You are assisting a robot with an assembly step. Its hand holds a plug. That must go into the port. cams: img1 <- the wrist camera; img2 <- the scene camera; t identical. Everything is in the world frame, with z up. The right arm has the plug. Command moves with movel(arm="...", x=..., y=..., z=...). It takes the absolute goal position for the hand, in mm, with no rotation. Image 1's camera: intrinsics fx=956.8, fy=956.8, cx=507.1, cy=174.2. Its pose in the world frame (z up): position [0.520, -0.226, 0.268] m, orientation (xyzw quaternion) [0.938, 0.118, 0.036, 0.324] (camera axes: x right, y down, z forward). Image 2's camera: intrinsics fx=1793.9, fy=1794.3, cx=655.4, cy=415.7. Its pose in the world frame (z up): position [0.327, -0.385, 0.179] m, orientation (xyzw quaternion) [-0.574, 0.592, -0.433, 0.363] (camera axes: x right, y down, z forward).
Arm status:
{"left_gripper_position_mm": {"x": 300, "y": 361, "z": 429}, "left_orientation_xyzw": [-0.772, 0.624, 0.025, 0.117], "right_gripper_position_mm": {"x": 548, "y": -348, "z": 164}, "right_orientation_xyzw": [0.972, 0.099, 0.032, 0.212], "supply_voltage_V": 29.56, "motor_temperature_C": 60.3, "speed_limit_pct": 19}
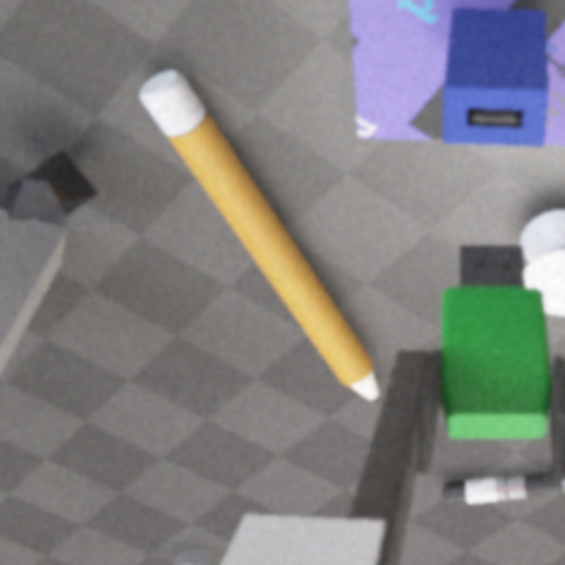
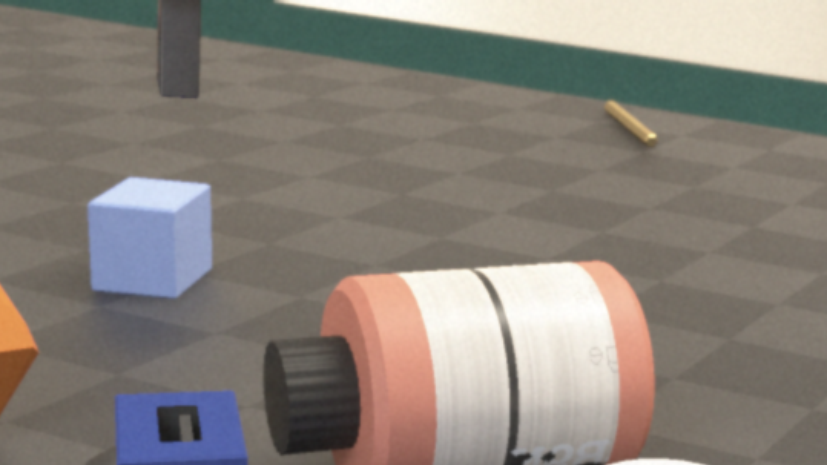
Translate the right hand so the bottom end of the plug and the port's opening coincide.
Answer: movel(arm="right", x=548, y=-347, z=121)
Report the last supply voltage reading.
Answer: 29.56 V
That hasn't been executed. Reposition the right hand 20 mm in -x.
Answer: movel(arm="right", x=528, y=-348, z=164)
